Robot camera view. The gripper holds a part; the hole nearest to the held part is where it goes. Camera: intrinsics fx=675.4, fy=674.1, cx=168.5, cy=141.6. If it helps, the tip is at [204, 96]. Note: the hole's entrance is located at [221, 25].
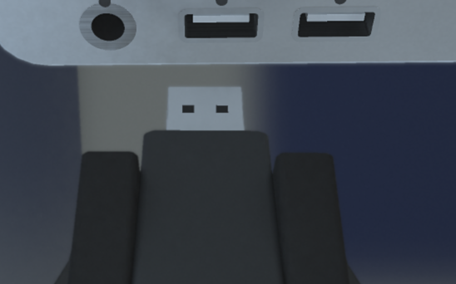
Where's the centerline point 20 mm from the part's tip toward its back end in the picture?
[205, 186]
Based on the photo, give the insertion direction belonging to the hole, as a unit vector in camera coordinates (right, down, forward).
[0.03, -0.70, 0.71]
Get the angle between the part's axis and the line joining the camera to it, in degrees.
41
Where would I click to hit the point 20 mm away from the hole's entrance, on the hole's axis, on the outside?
[224, 103]
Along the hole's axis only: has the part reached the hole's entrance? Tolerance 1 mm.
No
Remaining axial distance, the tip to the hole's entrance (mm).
12 mm
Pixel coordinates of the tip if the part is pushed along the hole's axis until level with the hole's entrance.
[204, 53]
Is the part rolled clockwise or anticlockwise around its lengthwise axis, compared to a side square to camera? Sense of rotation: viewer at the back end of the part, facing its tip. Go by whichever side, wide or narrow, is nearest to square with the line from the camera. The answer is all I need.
Clockwise
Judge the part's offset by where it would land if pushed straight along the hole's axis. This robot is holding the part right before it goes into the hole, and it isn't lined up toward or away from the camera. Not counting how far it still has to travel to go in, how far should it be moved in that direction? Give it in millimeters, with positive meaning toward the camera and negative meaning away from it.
+6 mm
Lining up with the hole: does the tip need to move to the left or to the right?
Right
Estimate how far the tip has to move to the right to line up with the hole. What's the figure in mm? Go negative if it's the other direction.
3
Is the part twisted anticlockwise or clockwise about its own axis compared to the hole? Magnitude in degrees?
1 degree clockwise
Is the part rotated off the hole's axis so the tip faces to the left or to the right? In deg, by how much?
0 degrees
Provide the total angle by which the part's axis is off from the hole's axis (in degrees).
0
